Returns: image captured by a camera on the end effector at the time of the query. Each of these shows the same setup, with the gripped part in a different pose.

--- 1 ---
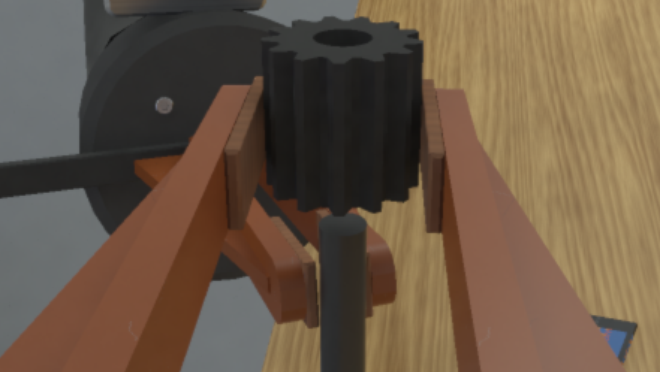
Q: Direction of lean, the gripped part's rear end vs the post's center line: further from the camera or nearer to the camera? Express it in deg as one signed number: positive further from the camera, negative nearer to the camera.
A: 0

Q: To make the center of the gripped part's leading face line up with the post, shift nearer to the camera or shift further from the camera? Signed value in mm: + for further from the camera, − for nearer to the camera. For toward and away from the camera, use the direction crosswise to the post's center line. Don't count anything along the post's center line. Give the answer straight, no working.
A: 0.0

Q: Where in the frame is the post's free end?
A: [343, 224]

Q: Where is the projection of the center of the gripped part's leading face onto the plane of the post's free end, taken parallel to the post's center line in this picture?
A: [343, 224]

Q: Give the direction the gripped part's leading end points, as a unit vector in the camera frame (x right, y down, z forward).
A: [-0.02, 0.94, 0.35]

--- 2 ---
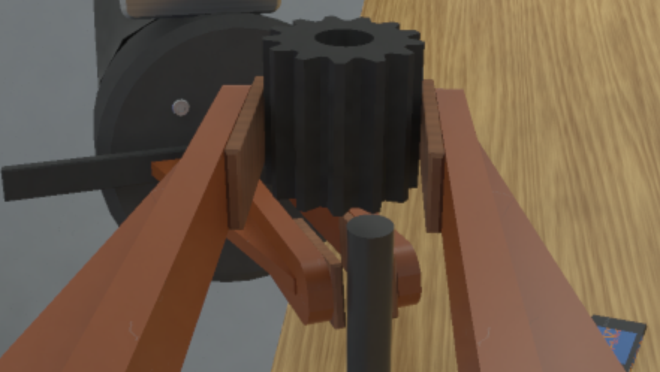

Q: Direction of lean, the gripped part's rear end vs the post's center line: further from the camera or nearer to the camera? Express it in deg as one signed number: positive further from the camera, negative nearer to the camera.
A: 0

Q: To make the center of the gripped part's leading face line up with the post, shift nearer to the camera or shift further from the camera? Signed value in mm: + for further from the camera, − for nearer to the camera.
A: 1.0

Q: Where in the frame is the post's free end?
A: [370, 225]

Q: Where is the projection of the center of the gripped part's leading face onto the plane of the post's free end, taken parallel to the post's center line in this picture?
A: [342, 228]

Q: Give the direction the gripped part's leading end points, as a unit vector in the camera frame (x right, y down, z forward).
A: [-0.03, 0.94, 0.35]

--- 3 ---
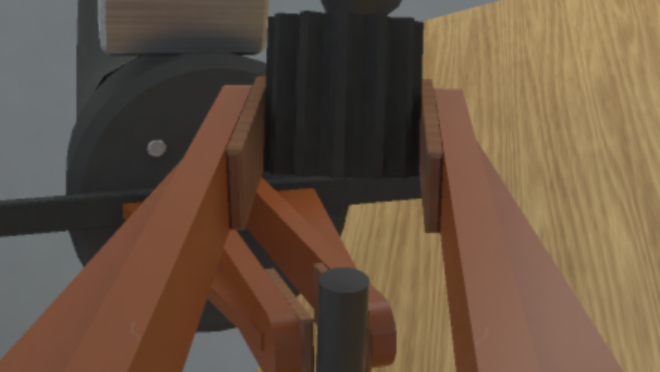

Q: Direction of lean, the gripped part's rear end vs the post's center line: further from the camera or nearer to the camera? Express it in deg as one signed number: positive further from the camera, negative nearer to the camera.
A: 19

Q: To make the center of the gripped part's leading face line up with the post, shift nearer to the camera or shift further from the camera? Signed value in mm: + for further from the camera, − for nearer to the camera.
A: -4.6

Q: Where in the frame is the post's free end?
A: [344, 279]

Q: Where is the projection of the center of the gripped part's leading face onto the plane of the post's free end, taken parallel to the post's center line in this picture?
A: [337, 265]

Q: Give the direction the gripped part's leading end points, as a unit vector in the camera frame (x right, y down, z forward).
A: [-0.03, 1.00, -0.04]

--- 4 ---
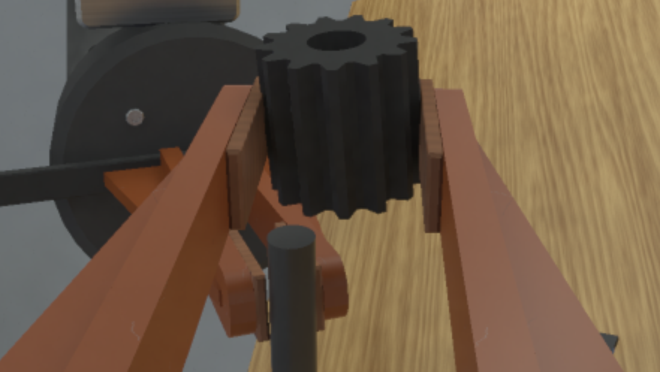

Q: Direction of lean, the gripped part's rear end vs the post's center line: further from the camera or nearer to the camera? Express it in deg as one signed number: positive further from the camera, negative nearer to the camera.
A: -3

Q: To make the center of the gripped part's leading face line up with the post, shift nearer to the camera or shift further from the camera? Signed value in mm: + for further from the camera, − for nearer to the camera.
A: -0.9

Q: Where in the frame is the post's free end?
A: [291, 236]

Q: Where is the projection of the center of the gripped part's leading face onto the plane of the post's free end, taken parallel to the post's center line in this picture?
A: [347, 232]

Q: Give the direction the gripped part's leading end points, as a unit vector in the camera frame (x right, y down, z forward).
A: [0.06, 0.92, 0.38]

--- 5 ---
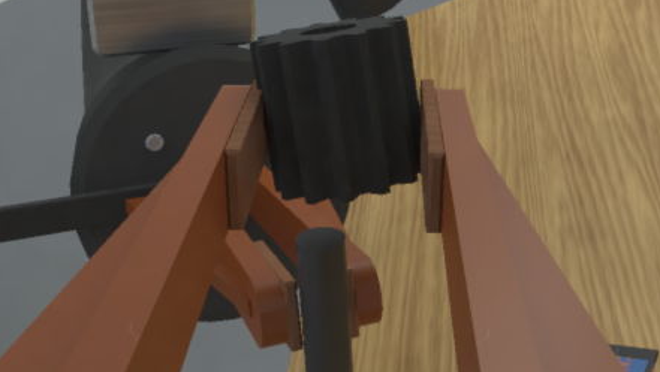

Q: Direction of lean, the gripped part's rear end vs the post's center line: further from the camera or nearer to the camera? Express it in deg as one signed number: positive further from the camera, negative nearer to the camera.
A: 7

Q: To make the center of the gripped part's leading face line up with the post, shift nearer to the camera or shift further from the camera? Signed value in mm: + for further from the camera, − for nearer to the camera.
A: -2.8

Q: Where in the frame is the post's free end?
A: [320, 238]

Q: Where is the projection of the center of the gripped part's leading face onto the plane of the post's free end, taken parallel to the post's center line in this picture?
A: [354, 227]

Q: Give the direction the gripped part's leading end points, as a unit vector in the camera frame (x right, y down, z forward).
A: [0.15, 0.97, 0.18]

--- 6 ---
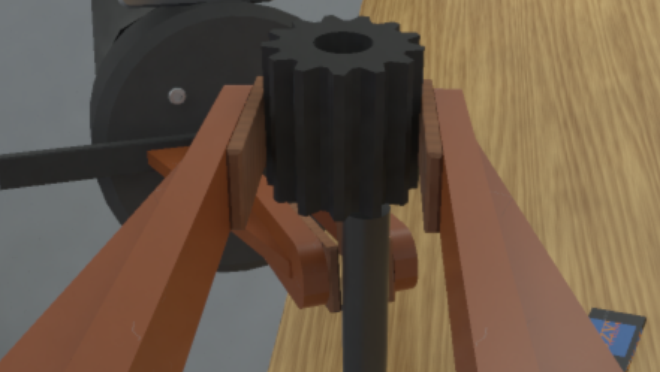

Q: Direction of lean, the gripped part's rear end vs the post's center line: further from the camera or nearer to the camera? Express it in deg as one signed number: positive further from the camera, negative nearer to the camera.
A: -4

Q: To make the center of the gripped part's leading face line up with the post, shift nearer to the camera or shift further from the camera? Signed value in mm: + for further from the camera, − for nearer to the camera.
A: -0.1

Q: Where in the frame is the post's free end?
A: [366, 207]

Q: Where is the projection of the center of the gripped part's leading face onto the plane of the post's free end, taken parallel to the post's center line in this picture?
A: [343, 207]

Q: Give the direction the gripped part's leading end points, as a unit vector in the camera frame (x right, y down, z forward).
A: [-0.02, 0.91, 0.42]

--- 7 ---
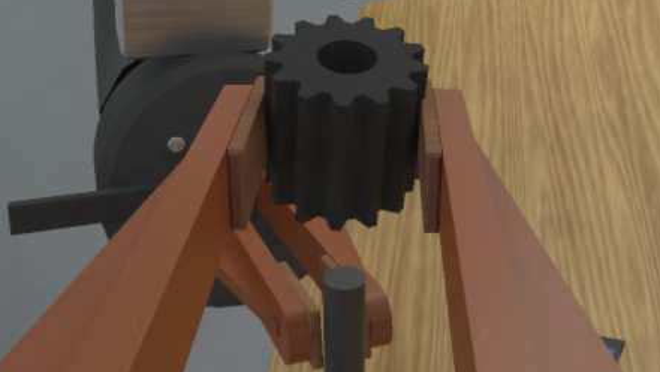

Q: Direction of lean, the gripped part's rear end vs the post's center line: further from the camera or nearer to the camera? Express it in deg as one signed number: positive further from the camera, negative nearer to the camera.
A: -15

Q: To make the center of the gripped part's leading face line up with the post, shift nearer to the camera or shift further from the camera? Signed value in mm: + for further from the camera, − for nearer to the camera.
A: 8.5

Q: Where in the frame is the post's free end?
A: [344, 277]

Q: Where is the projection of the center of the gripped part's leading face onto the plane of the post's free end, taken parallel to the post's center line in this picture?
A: [340, 305]

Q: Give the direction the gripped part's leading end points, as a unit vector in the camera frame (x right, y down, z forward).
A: [-0.07, 0.81, 0.58]

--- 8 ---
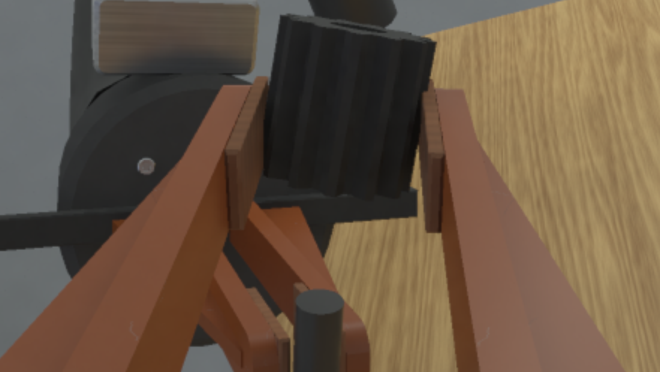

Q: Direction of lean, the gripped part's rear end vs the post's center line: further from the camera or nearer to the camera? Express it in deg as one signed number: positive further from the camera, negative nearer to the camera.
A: 8

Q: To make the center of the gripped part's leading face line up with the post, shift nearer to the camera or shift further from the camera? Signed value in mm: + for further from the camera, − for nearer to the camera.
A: -1.0

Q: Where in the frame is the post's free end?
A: [320, 301]

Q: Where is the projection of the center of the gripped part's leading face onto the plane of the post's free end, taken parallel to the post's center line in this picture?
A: [326, 298]

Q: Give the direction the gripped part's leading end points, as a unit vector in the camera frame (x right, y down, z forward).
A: [-0.17, 0.98, 0.13]
